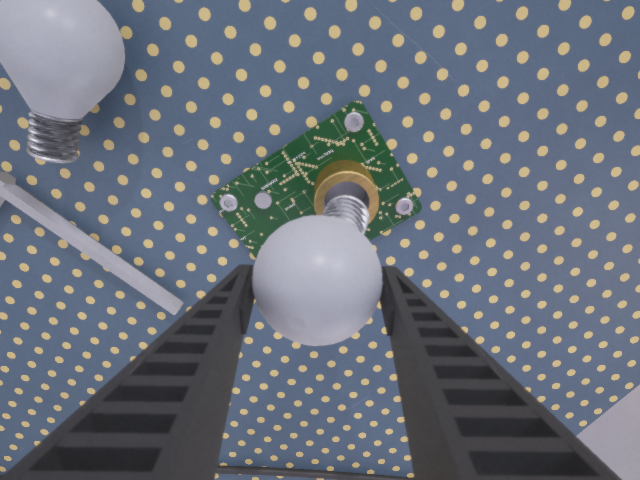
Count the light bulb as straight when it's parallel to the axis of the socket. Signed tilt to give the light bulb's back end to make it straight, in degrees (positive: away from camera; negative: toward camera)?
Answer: -7.6°

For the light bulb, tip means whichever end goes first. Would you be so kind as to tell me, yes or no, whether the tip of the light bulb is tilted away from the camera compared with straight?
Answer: No

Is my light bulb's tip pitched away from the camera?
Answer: No.

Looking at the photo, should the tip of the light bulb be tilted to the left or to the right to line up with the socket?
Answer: To the left.

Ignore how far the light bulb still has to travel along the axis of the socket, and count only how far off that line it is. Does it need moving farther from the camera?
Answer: No.

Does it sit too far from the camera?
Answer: Yes.
